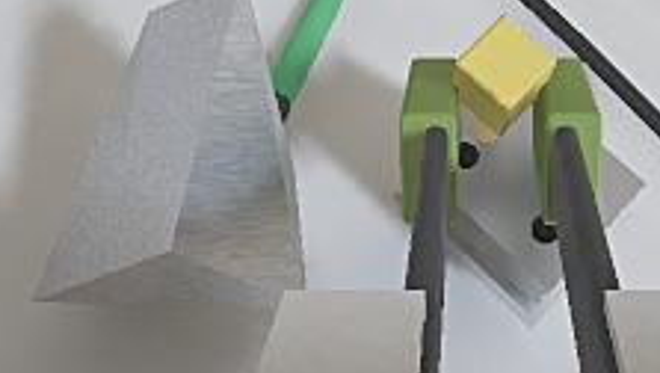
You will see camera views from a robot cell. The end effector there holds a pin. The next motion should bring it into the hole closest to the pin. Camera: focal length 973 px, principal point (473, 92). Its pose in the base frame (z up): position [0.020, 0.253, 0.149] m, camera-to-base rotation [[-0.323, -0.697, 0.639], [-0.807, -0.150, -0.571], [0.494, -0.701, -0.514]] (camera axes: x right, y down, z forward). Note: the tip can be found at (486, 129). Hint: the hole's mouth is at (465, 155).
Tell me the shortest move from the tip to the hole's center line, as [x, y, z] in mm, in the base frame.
[-1.0, 3.4, -3.5]
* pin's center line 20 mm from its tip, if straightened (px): (488, 101)
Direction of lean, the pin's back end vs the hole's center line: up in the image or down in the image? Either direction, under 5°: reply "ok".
ok
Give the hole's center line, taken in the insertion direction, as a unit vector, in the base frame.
[0.42, -0.59, -0.69]
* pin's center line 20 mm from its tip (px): (494, 104)
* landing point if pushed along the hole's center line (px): (486, 142)
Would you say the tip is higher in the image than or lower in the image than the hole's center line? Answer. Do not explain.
higher
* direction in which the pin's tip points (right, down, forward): [-0.05, 0.26, 0.96]
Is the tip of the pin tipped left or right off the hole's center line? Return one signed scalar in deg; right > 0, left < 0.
-2.9
